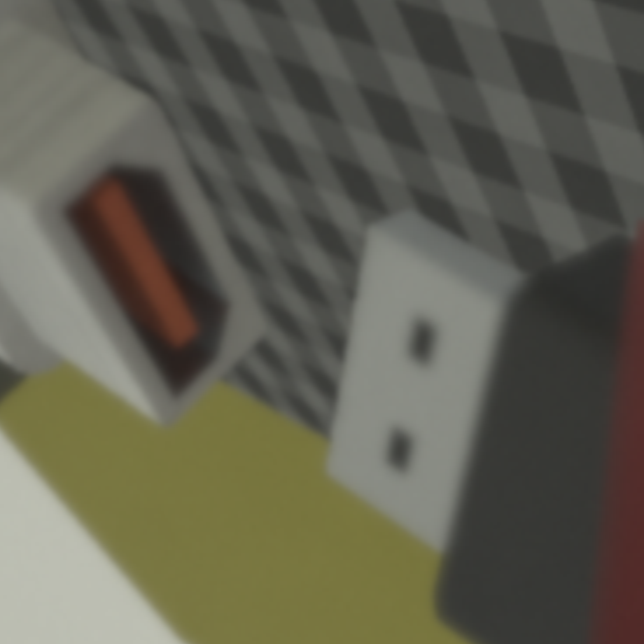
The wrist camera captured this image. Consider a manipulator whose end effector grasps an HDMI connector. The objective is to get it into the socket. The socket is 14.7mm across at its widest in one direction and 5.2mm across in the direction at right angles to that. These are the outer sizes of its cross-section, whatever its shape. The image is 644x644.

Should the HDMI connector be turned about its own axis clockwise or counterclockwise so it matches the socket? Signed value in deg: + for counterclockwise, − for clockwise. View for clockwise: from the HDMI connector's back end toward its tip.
30

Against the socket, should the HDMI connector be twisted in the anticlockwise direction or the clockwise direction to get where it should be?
anticlockwise

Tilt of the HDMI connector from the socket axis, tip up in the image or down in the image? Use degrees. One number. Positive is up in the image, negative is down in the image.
1

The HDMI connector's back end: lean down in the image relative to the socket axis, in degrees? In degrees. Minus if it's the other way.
1

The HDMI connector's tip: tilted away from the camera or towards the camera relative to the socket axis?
Towards

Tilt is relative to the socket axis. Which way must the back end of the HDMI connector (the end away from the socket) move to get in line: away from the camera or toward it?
Toward it

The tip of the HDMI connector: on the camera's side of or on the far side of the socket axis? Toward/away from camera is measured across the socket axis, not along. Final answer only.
Far side

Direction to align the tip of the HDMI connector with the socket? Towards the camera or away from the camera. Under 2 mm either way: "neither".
Towards

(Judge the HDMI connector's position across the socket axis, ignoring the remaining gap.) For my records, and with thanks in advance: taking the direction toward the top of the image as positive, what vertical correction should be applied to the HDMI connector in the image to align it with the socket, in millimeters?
-3.0 mm

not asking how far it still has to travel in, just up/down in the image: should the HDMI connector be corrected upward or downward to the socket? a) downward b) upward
a

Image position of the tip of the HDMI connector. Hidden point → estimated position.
[375, 338]

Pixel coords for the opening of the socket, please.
[160, 275]

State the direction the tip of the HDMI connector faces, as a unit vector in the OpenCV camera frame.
[-0.76, -0.52, 0.39]

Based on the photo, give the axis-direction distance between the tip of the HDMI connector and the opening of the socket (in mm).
8.9

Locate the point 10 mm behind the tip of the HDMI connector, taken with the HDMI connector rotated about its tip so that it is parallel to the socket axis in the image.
[532, 435]

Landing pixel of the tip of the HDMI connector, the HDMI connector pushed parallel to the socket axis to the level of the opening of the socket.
[249, 260]
